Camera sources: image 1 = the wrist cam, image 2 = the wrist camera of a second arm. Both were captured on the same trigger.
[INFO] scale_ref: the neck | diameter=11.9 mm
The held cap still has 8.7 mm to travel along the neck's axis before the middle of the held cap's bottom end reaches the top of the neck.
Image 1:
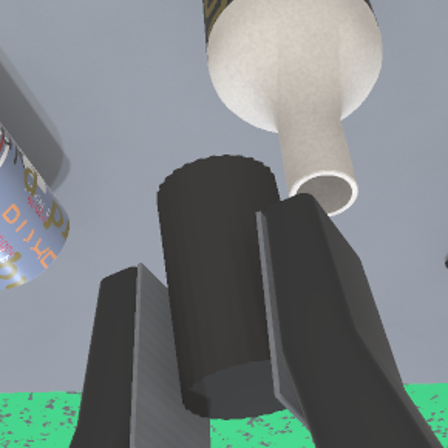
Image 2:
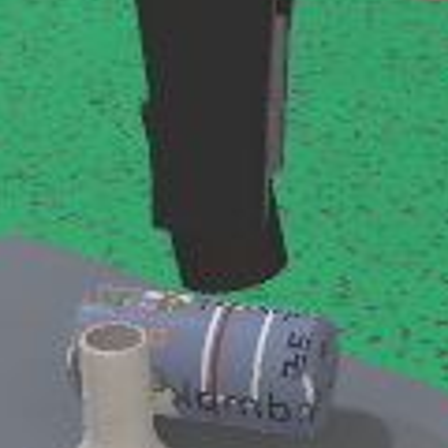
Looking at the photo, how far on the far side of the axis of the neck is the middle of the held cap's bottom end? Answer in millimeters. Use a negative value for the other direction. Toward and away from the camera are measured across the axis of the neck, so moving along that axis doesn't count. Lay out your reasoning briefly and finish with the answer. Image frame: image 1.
Image 1: leading end at [216, 191], neck at [323, 195]
Image 2: leading end at [234, 269], neck at [113, 337]
Let g be the gap along the axis, d the offset away from image 1's camera, and s the offset to the right in image 1
s ≈ -17.1 mm
In image 1 it looks -3.6 mm out along the axis: 0.74 g + 0.67 d + 0.05 s = -3.6
In image 2 it looks 21.2 mm across the axis (right is positive): -0.81 d - 0.58 s = 21.2
Solving: g = 8.9 mm, d = -13.9 mm
Answer: -13.9
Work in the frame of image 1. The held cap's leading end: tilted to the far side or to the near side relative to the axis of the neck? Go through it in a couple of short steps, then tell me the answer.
If it were straight, the held cap would be seen about 47° from end-on
It's seen about 56° from end-on
Its back end leans 56 - 47 = 9° to the far side, so its leading end points to the near side
Answer: Near side
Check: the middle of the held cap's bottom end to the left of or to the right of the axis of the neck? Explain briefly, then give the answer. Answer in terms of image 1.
Leading end at [216, 191], neck at [323, 195]
Gap along the axis ≈ 8.7 mm
Pushed straight on, it lands at [213, 151]
Its miss has a component of 103.0 px left
Scale that way ≈ 6.03 px/mm
Offset = 103.0 / 6.03 = 17.1 mm
Answer: Left
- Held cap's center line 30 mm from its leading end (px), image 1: [251, 380]
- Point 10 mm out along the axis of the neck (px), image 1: [333, 240]
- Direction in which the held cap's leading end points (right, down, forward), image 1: [-0.14, -0.73, 0.67]
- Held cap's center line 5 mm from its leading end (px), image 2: [228, 243]
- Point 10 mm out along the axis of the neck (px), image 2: [110, 284]
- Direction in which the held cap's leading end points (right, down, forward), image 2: [0.23, 0.89, 0.40]
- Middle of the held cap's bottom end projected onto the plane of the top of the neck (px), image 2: [235, 314]
